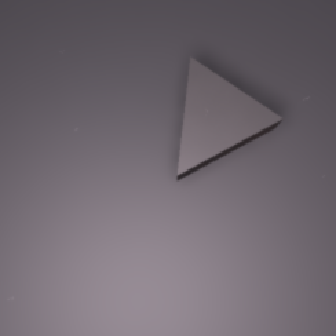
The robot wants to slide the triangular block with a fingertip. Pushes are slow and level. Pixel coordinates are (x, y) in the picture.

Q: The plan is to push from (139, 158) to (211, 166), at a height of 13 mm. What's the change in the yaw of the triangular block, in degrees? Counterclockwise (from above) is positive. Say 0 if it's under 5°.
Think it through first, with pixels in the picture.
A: In the picture, it goes mostly right.
The center of mass is at (215, 121).
The push's line passes below the center of mass.
Pushing right, below the center of mass, turns it counterclockwise.
Answer: 38
